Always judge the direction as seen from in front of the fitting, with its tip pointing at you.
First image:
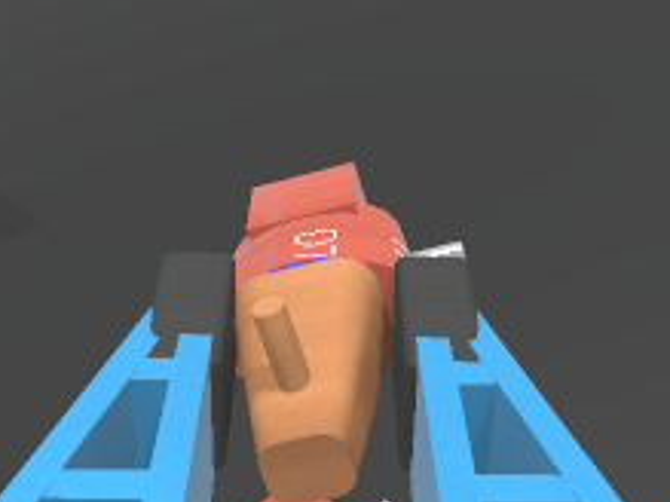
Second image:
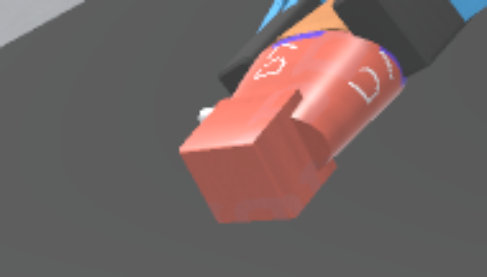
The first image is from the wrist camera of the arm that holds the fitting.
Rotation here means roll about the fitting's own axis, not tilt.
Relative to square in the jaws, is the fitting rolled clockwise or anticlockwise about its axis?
clockwise
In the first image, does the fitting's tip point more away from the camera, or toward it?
away
